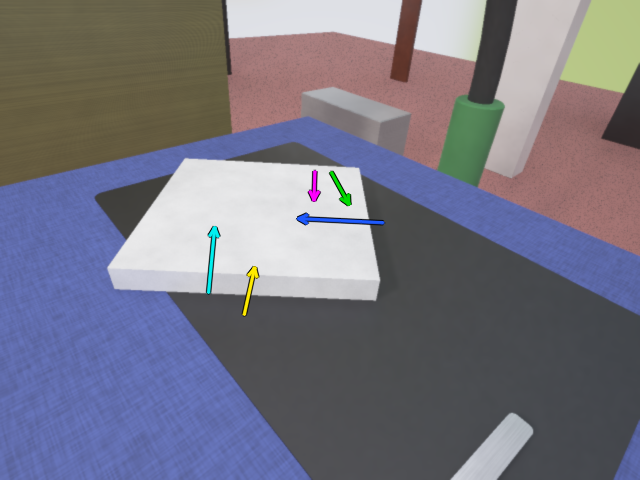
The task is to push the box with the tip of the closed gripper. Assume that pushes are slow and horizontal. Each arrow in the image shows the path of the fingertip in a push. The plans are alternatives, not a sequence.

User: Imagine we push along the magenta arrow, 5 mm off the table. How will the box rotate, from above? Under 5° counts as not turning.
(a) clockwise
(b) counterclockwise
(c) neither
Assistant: a

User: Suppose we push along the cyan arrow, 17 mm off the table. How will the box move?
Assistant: It slides, and turns clockwise by about 15° (seen from above).

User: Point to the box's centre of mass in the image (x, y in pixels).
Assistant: [262, 215]

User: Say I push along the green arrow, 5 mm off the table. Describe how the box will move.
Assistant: It slides, and turns clockwise by about 20° (seen from above).
